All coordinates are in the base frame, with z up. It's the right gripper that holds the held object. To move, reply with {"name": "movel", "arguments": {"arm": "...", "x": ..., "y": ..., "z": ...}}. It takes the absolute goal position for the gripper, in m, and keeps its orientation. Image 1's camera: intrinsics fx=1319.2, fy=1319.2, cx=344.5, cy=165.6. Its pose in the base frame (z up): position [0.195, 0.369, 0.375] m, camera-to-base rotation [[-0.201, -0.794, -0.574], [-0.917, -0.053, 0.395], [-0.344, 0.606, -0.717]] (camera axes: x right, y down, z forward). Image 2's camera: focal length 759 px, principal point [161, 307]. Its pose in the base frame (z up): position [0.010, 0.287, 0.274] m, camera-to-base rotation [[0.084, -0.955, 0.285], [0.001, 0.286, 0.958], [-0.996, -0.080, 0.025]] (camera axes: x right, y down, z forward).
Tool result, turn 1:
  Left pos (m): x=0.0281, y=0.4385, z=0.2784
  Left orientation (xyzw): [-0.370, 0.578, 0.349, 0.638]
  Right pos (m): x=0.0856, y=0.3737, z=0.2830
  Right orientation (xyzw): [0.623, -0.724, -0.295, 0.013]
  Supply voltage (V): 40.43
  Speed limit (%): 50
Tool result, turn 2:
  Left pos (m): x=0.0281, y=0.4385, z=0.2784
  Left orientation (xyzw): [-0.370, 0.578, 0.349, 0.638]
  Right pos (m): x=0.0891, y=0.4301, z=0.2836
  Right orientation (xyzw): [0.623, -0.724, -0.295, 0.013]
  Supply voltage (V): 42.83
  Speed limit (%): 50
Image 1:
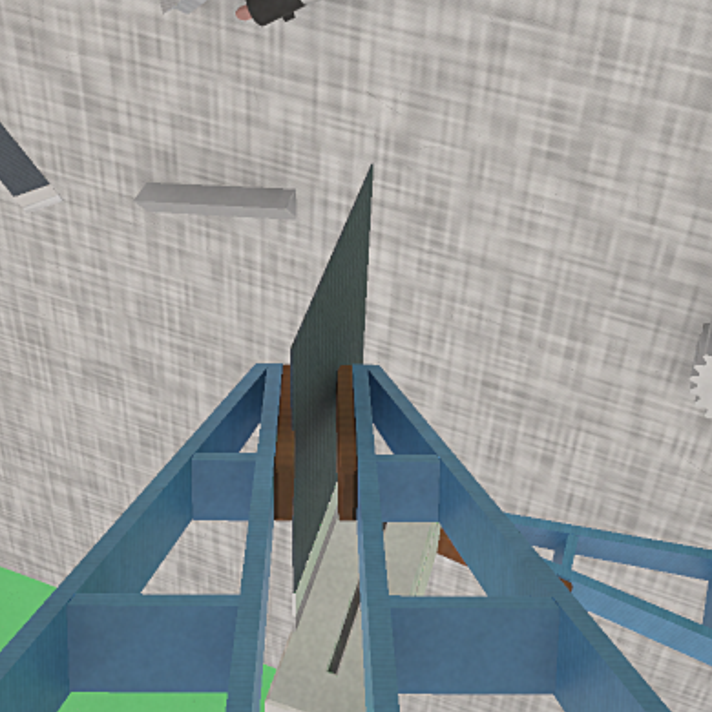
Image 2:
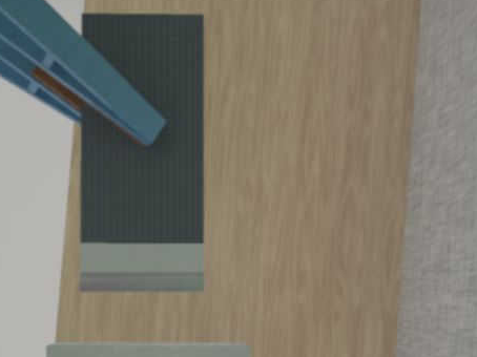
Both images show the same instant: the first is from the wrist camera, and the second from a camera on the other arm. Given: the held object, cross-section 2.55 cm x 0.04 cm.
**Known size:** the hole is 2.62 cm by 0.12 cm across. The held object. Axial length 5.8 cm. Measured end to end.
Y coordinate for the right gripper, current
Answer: 0.4301
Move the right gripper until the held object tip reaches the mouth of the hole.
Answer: {"name": "movel", "arguments": {"arm": "right", "x": 0.0778, "y": 0.4284, "z": 0.2812}}
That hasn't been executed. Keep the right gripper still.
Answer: {"name": "movel", "arguments": {"arm": "right", "x": 0.0891, "y": 0.4301, "z": 0.2836}}
